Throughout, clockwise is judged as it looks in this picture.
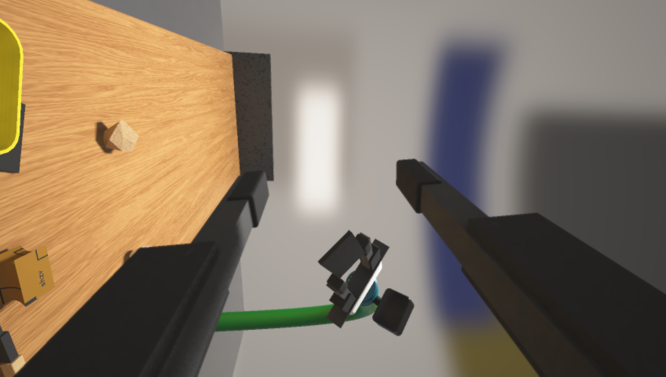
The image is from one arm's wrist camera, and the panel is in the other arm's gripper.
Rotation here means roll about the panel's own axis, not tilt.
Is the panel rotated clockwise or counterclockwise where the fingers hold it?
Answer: clockwise
